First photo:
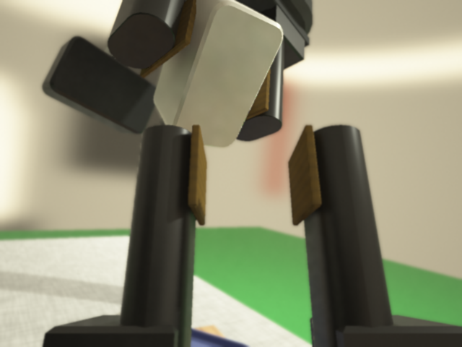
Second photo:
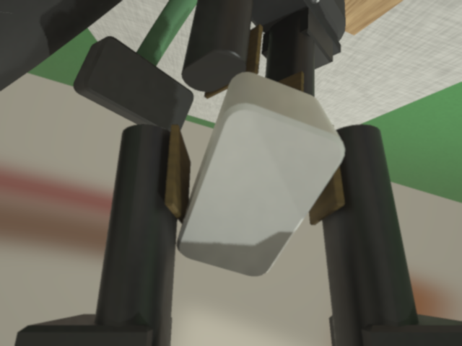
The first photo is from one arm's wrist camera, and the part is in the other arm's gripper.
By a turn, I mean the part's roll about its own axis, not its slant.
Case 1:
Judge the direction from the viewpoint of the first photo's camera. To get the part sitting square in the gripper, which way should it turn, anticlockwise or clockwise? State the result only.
clockwise
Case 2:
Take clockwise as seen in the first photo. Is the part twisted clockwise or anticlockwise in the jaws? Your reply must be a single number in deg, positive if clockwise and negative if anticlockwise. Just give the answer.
-20
